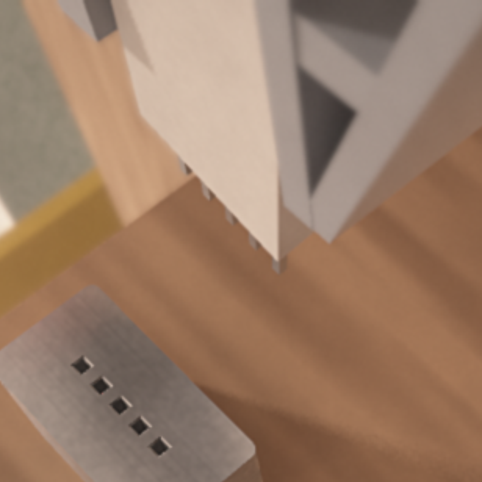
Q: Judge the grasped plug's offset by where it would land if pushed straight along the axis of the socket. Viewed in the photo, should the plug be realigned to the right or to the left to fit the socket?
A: Left
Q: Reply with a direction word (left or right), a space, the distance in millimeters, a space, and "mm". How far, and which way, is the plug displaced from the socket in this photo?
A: right 13 mm
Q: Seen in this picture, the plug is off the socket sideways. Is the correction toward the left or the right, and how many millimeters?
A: Toward the left, 13 mm
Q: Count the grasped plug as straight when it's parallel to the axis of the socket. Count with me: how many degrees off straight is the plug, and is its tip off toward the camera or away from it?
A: 10 degrees, away from the camera.
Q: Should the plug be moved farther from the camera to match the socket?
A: No
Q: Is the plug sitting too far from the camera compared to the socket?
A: Yes
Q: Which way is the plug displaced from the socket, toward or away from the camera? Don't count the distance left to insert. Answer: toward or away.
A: away
